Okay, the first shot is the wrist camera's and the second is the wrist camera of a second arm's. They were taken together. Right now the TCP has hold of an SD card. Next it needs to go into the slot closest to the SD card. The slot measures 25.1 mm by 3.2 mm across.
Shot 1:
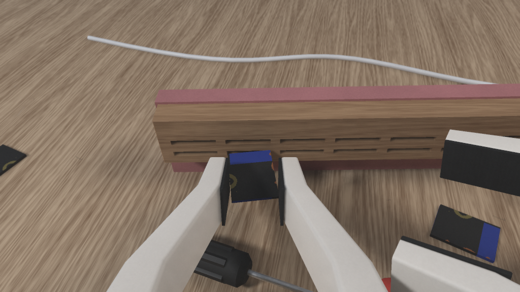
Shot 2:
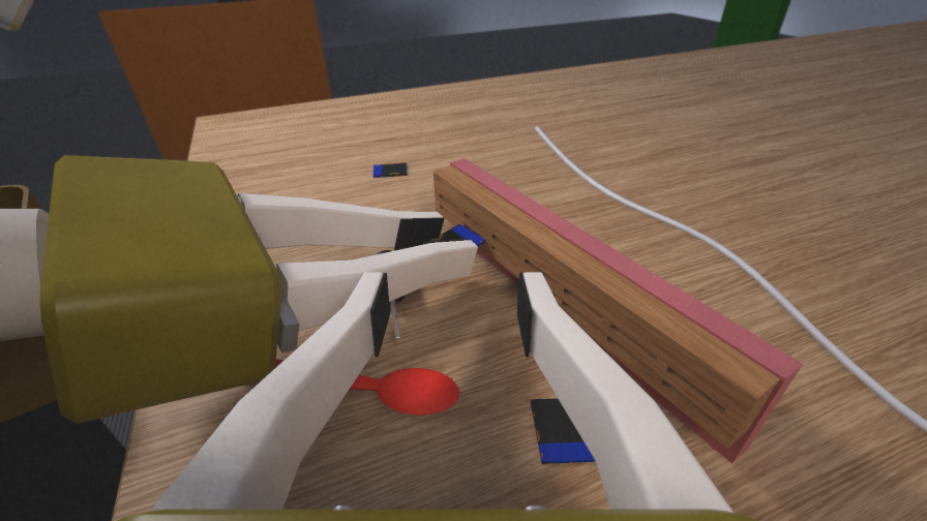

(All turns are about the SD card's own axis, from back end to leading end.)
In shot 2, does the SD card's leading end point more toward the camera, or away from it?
Away
